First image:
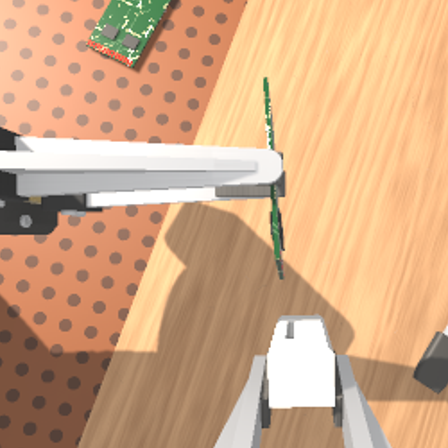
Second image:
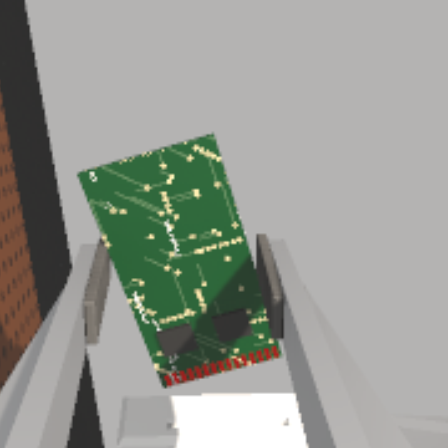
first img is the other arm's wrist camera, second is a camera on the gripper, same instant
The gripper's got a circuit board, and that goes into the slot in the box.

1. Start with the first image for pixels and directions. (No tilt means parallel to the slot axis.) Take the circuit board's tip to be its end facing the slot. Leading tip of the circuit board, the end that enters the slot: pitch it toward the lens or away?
Away

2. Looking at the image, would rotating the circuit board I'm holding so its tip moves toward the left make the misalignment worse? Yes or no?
No

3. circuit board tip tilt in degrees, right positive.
3.2

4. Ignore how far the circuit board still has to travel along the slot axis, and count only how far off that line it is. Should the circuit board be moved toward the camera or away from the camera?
toward the camera

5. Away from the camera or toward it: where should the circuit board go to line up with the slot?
Toward it

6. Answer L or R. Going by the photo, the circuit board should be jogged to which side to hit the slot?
R

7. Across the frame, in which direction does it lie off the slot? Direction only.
left
